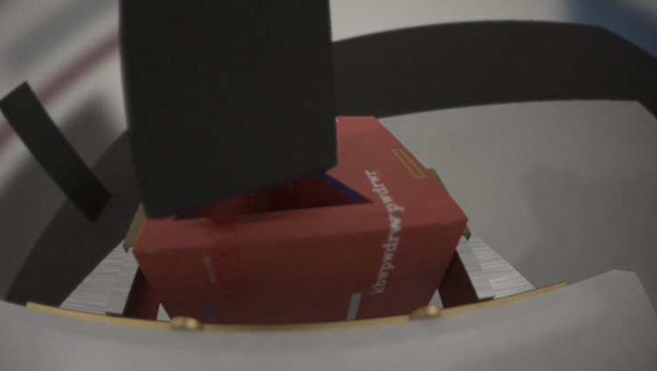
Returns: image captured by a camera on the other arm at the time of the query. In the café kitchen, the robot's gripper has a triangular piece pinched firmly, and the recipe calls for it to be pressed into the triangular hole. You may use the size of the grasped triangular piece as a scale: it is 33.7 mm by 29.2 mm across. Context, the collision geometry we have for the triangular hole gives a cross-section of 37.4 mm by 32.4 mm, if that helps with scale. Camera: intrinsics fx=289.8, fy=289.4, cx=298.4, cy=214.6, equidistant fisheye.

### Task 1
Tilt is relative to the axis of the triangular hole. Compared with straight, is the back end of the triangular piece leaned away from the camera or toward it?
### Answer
Away from the camera
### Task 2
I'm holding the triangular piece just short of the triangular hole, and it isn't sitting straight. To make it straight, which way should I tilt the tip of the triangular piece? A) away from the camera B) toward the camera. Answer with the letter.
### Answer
A
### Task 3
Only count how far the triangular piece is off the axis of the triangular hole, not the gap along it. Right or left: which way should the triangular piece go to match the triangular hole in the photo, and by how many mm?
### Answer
Right, 7.7 mm
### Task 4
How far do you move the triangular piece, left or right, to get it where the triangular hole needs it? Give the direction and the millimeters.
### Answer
7.7 mm right
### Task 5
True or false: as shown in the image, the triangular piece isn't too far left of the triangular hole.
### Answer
False
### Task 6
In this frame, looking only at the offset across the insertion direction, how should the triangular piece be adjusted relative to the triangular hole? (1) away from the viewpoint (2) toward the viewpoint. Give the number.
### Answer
1
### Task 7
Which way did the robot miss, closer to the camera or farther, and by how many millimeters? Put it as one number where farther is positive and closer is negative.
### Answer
-6.4 mm
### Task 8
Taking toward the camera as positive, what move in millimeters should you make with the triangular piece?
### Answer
-6.4 mm
